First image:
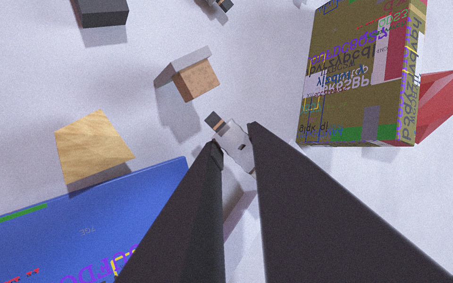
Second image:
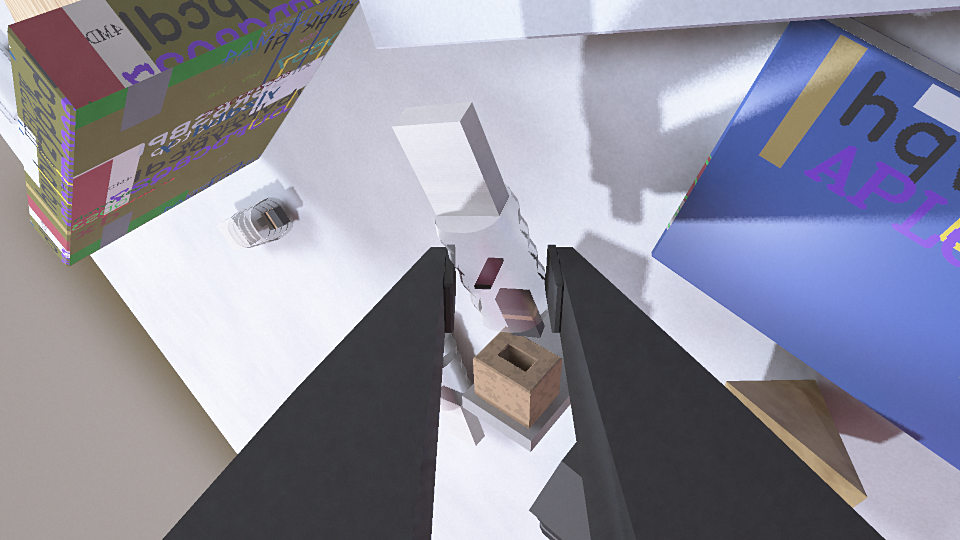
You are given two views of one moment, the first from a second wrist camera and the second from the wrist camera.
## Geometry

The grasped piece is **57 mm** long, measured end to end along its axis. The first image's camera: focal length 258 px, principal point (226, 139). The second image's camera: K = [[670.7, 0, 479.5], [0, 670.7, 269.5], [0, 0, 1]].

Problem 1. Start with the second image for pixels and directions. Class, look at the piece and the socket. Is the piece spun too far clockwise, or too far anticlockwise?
anticlockwise
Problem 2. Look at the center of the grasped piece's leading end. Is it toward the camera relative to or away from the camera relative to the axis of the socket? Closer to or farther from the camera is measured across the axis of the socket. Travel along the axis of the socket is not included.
Toward
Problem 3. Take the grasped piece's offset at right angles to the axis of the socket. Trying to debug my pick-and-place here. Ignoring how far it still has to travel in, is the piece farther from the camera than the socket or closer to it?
Closer
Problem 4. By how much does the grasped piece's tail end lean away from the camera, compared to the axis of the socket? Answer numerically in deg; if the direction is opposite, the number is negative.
-1.3
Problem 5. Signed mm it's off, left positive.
-2 mm
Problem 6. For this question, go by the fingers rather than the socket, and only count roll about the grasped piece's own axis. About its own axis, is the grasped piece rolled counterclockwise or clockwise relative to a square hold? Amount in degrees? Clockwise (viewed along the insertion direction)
Clockwise, 22.2°
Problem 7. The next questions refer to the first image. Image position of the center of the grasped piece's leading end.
(208, 115)
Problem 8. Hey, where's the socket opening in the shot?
(202, 94)
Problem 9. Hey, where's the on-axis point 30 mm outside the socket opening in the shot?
(230, 144)
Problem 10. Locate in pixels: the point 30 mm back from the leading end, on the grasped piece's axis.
(249, 155)
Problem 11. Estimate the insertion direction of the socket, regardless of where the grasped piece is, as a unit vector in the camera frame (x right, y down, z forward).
[-0.46, -0.86, -0.21]
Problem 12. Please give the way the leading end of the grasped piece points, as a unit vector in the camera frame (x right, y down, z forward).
[-0.71, -0.70, -0.13]
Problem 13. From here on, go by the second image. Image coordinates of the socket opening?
(517, 357)
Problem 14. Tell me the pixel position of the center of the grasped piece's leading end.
(528, 331)
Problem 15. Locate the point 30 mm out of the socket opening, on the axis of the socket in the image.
(519, 262)
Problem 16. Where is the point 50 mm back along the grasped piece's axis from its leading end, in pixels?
(446, 148)
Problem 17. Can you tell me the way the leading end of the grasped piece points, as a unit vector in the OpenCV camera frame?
[0.33, 0.68, 0.65]
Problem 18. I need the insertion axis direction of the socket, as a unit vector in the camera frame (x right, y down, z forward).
[0.03, 0.72, 0.69]
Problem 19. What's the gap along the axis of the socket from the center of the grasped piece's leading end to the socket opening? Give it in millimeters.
11 mm
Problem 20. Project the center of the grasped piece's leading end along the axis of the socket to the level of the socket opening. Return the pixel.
(527, 362)
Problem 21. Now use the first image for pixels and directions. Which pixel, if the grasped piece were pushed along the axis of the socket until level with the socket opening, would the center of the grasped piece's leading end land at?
(198, 96)
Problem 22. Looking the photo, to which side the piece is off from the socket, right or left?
Left
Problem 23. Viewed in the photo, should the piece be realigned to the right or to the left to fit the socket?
Right
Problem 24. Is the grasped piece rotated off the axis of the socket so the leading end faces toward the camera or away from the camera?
Away
